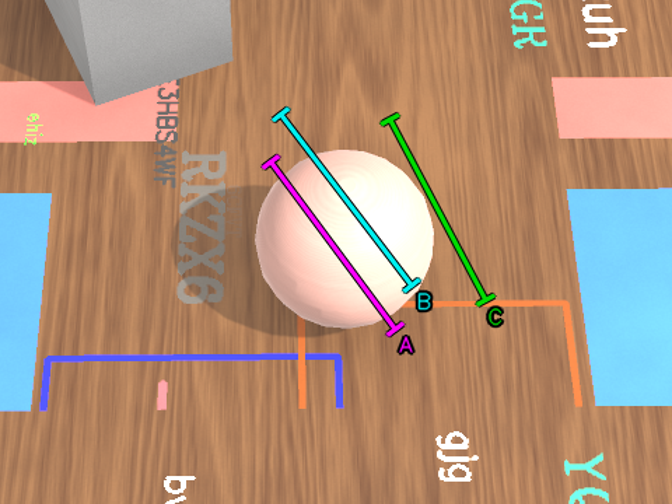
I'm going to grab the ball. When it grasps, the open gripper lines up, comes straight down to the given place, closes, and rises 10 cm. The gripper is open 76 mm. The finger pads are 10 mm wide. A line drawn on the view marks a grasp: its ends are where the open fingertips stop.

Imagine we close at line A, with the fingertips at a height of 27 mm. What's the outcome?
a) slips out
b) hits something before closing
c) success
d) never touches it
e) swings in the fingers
c
